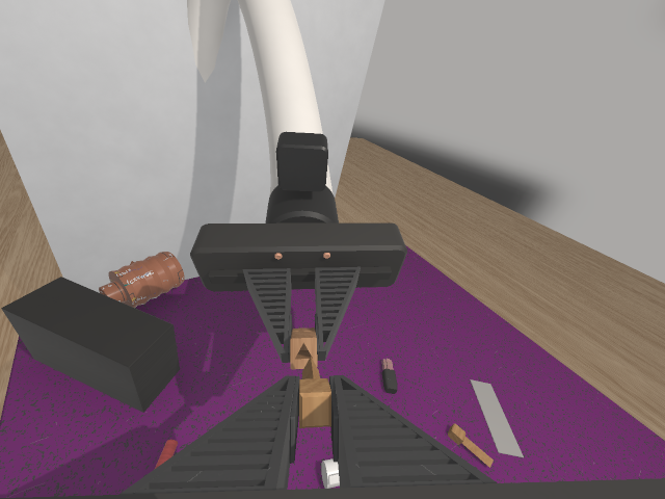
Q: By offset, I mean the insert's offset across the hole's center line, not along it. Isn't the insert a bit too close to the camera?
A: No
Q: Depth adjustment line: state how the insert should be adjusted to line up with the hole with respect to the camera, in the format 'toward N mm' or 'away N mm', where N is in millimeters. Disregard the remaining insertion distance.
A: toward 2.4 mm
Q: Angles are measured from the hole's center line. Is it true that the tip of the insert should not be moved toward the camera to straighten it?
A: No
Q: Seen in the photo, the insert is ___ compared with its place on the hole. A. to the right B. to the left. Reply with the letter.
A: A
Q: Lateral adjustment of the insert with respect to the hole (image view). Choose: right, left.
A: Left
